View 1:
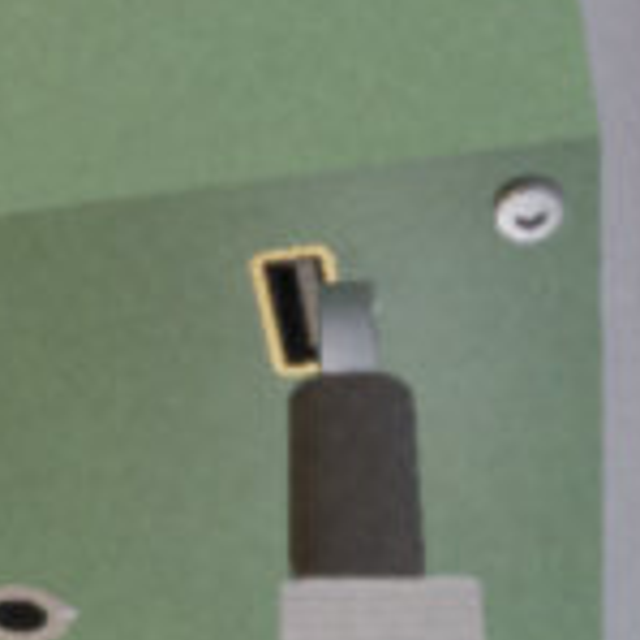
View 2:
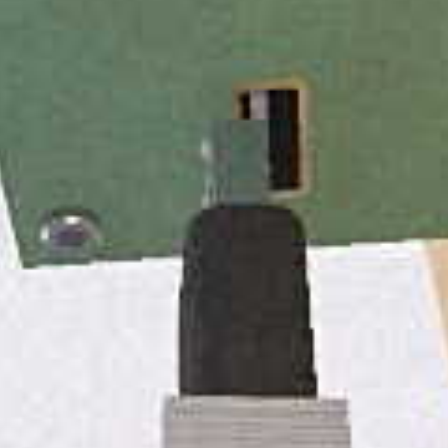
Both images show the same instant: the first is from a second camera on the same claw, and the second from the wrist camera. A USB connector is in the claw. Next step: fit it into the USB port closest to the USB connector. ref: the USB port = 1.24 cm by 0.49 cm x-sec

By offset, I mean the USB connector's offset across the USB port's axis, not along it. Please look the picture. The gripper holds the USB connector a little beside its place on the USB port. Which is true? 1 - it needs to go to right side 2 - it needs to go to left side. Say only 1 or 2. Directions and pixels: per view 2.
1
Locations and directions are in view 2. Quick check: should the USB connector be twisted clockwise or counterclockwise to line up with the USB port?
counterclockwise
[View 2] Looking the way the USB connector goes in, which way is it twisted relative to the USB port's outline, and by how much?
Clockwise, 8°
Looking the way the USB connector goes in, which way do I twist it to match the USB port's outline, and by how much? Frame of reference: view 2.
Counterclockwise, 8°
